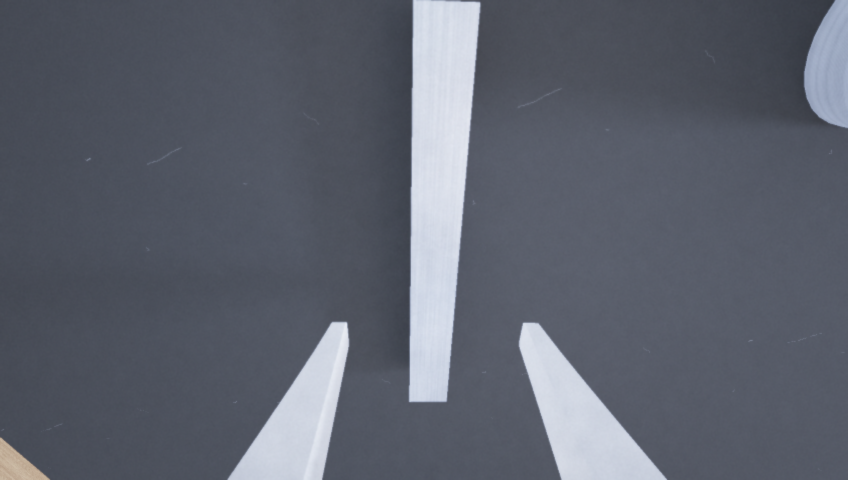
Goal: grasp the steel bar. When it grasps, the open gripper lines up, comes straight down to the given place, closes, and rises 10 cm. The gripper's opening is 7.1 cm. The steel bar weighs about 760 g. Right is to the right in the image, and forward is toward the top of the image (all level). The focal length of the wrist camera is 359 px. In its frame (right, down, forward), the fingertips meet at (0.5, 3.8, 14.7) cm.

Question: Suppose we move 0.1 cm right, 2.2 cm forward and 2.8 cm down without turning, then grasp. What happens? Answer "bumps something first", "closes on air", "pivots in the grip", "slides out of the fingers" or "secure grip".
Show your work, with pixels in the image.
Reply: Open fingertips: (355, 249) and (513, 251)
Their height above the table: 1.8 cm
Way in: clear.
The fingers overlap it by 0.8 cm from their tips.
Width at the pads: 1.9 cm
Once gripped, the pads press on it head-on.
Weight: about 760 g
Center of mass: (433, 244), 0.0 cm horizontally from the middle of where it's gripped
The pads can hold that.
Answer: secure grip

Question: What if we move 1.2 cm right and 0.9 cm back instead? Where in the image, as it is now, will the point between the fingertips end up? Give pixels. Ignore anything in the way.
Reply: (463, 348)

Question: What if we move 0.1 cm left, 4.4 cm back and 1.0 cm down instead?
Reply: (430, 385)

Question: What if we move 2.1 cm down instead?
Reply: (432, 300)

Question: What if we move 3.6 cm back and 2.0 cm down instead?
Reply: (432, 359)

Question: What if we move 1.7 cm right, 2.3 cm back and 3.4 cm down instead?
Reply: (464, 318)

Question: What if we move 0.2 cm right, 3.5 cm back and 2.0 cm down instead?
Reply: (435, 357)

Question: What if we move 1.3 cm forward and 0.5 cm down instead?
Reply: (435, 299)
